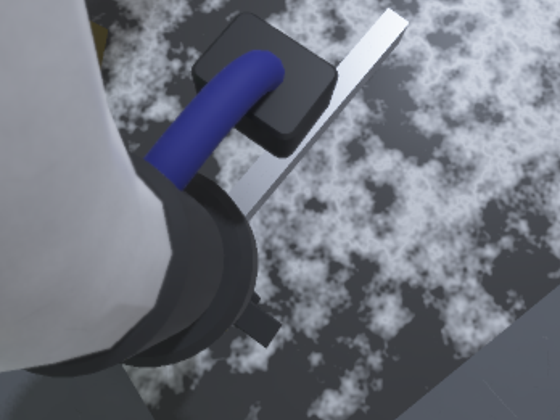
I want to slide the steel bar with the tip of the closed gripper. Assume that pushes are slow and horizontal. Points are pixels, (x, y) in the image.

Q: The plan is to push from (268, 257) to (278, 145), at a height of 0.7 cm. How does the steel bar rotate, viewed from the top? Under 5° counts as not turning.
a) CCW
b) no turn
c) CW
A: c

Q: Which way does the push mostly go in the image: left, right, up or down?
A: up
